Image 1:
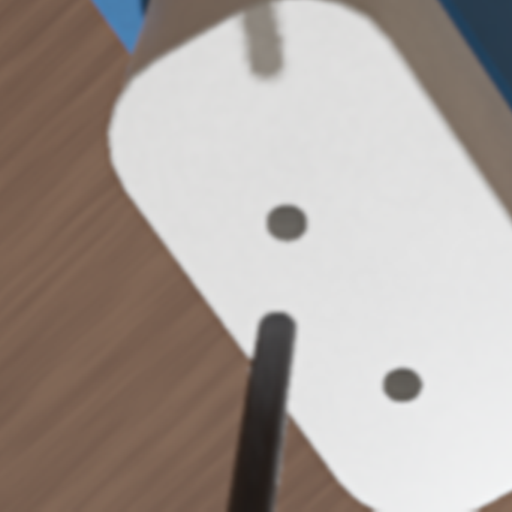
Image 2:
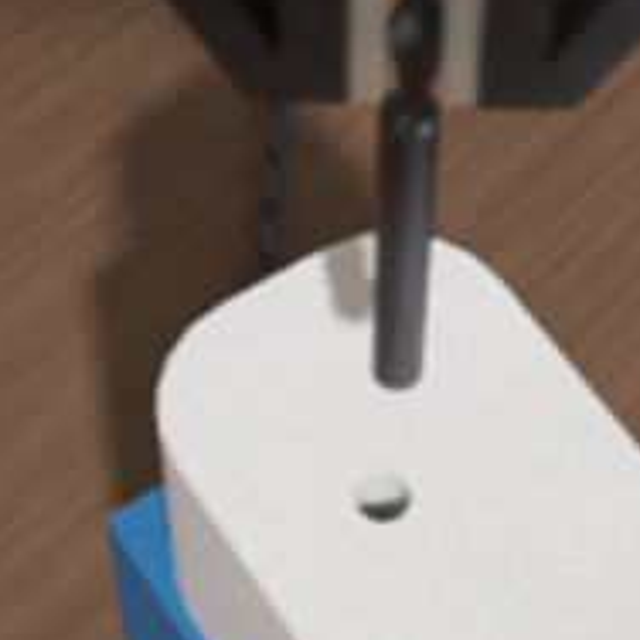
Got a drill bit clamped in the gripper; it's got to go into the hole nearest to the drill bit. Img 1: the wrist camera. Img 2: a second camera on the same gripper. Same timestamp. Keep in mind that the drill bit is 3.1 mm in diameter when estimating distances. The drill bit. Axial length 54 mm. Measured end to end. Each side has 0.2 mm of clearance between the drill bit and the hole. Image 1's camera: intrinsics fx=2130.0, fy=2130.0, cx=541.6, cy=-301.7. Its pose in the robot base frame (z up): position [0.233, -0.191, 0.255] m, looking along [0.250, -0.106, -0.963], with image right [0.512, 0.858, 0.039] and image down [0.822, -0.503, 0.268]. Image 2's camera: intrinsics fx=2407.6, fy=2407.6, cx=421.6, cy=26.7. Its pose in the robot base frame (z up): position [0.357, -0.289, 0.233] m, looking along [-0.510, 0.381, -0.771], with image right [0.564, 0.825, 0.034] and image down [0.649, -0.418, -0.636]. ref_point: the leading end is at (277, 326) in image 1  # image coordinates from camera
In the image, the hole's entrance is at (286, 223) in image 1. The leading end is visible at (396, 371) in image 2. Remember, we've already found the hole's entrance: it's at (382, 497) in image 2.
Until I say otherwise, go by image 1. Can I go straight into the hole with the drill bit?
Yes. It's lined up and straight, so push it straight in.
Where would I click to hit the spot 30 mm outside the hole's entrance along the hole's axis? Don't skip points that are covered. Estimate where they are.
(252, 450)
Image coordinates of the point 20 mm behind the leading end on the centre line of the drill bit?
(252, 497)
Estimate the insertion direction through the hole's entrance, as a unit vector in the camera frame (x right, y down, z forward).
[-0.04, -0.27, 0.96]
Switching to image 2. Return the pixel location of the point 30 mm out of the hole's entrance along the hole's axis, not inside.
(395, 214)
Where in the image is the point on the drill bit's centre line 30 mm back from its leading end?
(413, 33)
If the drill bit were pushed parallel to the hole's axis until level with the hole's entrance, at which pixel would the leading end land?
(390, 498)
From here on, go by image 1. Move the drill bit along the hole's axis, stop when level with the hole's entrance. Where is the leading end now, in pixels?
(292, 224)
